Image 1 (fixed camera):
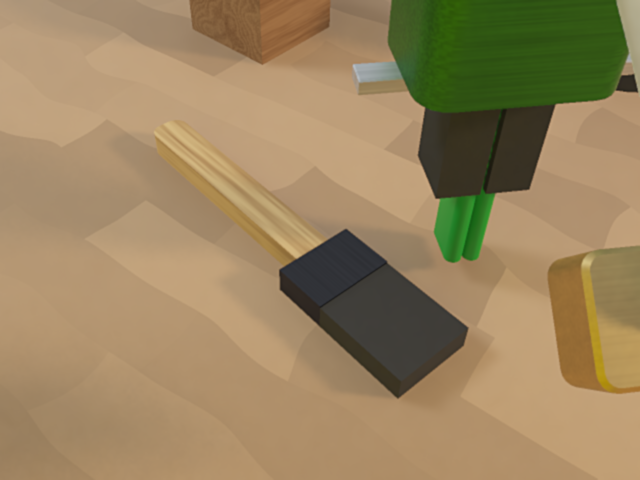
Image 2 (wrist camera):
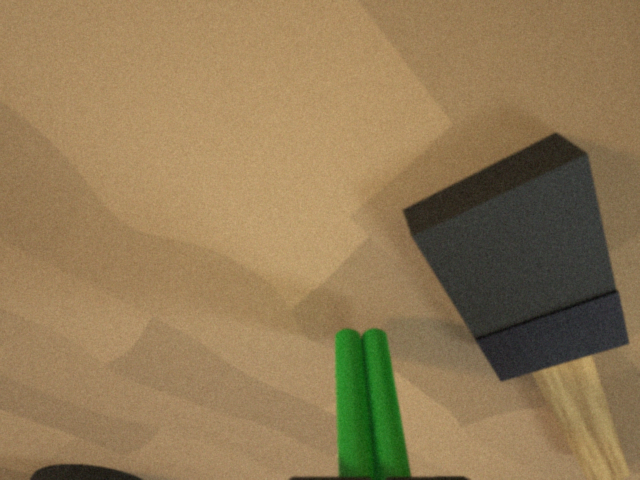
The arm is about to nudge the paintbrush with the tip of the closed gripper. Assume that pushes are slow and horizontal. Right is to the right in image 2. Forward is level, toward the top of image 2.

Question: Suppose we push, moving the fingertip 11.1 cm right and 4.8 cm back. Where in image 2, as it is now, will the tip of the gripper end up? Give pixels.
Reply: (626, 422)

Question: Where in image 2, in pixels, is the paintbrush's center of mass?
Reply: (555, 356)

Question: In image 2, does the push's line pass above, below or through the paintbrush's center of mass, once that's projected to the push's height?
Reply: Below it

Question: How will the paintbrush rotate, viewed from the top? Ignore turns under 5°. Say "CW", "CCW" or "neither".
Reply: CCW

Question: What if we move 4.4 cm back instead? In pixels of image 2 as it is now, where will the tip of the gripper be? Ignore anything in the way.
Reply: (352, 415)

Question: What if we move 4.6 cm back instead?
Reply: (351, 417)
